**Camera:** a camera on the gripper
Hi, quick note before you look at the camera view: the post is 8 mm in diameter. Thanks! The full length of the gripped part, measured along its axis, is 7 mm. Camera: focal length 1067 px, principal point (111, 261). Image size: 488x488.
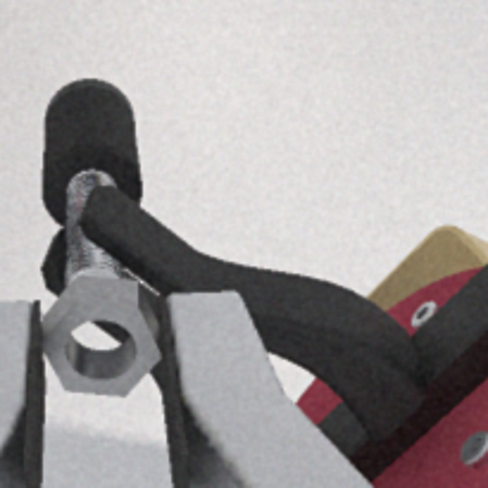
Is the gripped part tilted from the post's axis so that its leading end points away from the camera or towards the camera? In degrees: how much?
0.8° away
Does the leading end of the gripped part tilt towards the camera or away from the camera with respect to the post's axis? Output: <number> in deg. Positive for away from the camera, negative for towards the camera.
0.8
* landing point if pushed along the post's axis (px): (101, 303)
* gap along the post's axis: 4 mm
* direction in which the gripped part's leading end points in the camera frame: [0.01, -0.47, 0.88]
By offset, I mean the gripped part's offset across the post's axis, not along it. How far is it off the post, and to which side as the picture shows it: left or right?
1 mm to the right
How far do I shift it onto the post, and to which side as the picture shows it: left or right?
1 mm to the left
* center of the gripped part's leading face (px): (101, 321)
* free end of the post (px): (95, 295)
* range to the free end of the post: 13.7 cm
